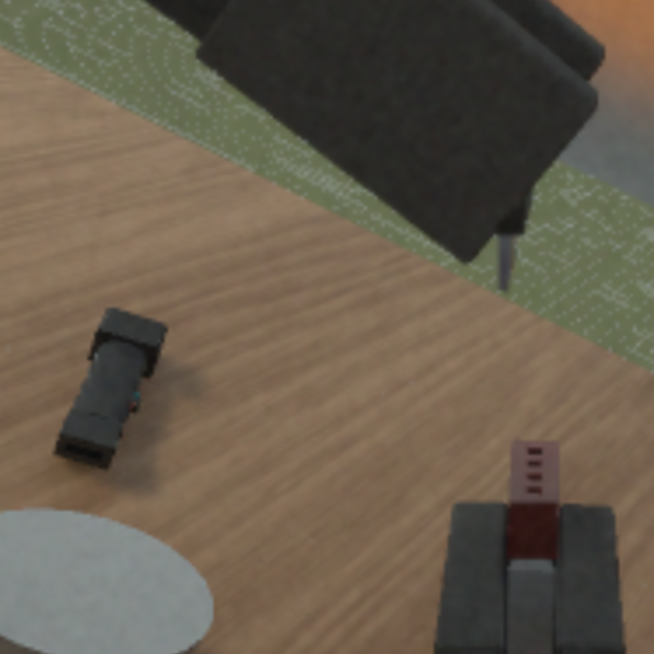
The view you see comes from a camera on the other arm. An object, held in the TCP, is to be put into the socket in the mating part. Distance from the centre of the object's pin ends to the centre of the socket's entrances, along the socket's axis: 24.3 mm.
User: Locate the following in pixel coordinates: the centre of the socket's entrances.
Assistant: (534, 469)
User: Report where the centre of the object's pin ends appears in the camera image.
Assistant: (507, 273)
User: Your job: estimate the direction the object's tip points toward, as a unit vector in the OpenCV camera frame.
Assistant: [-0.05, 0.89, 0.45]
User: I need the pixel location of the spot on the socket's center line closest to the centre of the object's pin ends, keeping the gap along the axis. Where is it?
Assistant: (539, 274)
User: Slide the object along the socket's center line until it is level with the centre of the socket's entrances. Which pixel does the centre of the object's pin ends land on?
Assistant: (504, 468)
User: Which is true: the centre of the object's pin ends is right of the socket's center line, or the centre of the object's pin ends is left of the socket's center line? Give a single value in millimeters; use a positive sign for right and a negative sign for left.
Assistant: -3.6
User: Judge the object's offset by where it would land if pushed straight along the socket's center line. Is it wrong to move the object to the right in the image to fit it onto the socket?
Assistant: No
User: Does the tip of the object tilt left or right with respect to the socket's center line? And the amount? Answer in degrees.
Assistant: 0°
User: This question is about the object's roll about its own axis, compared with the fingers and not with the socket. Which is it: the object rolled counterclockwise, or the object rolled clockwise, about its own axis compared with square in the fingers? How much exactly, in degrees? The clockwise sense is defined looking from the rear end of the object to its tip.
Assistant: 0°
